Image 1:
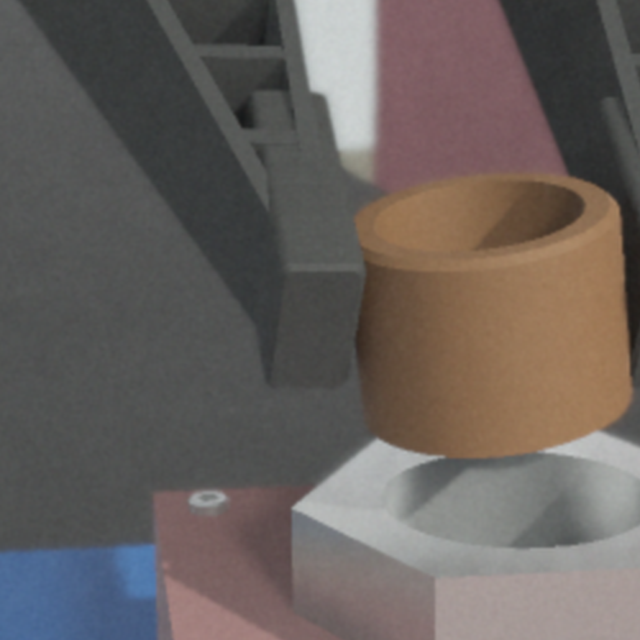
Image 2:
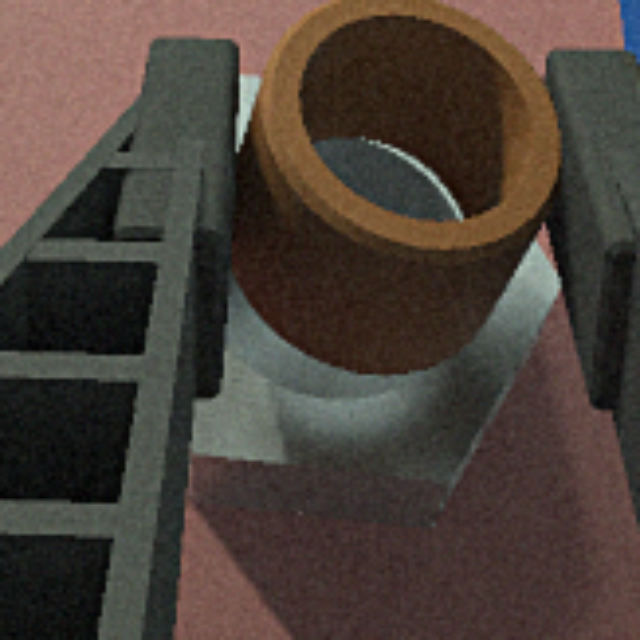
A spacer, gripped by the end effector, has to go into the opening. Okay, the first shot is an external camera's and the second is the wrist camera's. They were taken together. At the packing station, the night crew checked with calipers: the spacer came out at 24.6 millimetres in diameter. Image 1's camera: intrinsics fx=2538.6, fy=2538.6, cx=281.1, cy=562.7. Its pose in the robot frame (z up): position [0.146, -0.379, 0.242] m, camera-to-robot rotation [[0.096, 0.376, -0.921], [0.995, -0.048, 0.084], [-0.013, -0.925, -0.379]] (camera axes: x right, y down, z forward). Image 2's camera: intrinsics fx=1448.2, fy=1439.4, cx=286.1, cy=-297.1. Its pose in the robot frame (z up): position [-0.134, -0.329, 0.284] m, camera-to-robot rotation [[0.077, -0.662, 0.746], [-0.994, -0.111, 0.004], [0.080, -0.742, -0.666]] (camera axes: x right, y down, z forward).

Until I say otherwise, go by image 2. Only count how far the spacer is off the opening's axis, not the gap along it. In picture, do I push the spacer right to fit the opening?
No

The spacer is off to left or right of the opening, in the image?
Right

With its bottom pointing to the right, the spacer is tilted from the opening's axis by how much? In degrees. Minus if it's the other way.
-6

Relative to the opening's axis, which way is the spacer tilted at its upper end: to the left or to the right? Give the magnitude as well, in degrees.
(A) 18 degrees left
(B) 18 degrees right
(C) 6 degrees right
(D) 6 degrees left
C

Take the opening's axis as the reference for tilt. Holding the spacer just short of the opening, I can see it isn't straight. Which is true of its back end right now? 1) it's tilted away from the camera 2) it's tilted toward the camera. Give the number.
1

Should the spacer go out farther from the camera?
Yes

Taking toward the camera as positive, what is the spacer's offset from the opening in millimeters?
1.7 mm
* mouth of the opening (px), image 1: [518, 497]
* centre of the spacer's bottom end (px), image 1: [496, 402]
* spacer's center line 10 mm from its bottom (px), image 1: [487, 299]
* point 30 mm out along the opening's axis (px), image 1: [525, 176]
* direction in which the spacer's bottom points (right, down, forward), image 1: [0.12, 0.89, 0.44]
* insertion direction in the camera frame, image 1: [0.01, 0.93, 0.38]
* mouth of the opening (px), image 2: [333, 257]
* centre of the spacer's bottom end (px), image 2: [363, 233]
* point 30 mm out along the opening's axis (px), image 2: [372, 69]
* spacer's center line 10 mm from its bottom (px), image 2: [391, 168]
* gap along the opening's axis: 8.6 mm
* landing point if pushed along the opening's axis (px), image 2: [352, 280]
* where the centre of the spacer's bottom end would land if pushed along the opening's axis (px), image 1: [494, 490]

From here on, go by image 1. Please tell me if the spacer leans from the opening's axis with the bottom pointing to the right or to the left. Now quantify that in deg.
right, 6 degrees
